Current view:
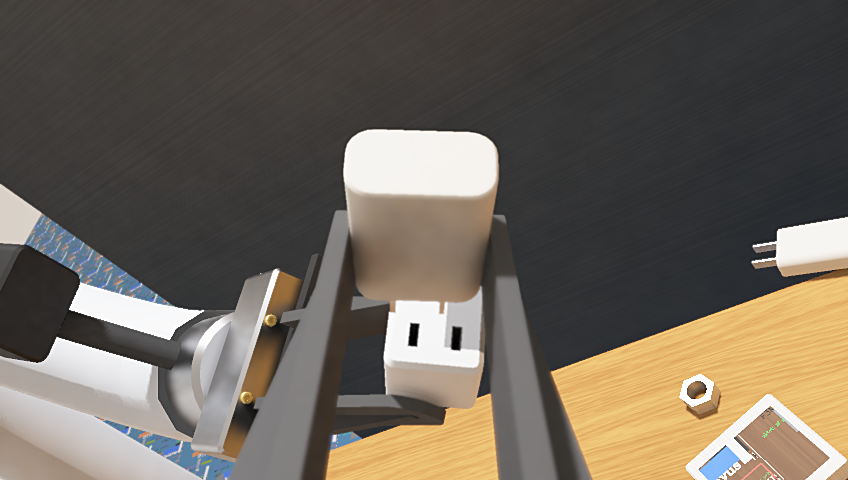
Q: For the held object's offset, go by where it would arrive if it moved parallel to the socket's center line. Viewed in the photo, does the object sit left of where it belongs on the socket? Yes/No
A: Yes
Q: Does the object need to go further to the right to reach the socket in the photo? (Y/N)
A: Y
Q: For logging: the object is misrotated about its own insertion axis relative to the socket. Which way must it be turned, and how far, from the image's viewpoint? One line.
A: clockwise 4.0 degrees
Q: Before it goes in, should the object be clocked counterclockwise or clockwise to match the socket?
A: clockwise
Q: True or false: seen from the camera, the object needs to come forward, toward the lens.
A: False
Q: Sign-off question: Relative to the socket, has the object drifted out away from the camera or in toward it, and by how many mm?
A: In toward the camera, 3 mm
